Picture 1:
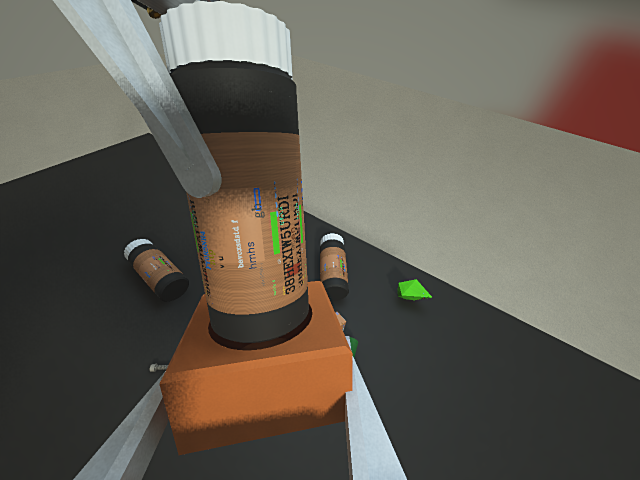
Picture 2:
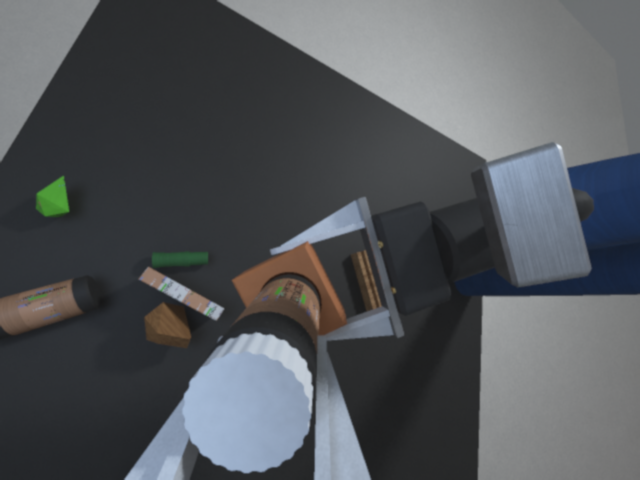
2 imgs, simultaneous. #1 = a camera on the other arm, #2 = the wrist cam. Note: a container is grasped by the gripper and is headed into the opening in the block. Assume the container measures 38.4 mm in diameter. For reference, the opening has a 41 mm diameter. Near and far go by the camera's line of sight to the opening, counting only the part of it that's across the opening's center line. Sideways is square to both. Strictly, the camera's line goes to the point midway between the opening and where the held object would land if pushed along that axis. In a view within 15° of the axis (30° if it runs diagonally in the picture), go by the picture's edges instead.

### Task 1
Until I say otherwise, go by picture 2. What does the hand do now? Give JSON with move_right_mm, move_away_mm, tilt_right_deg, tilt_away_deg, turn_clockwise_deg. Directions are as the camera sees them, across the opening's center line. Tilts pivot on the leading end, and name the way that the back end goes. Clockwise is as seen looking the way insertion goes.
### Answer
{"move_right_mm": 0.0, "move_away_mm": 0.0, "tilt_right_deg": 0, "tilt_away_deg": 0, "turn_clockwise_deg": 0}
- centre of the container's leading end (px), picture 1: (261, 314)
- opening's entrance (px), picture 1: (262, 315)
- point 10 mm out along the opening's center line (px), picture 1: (259, 293)
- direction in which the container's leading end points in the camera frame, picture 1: [0.04, 0.95, 0.30]
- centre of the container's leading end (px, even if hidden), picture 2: (289, 303)
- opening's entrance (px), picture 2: (289, 303)
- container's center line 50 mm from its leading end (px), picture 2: (275, 339)
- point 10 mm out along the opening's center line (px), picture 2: (287, 308)
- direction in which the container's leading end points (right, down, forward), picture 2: [0.01, -0.09, 1.00]
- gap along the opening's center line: 0.3 mm
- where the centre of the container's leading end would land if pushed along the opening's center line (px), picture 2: (289, 303)
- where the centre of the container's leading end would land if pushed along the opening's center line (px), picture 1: (262, 315)
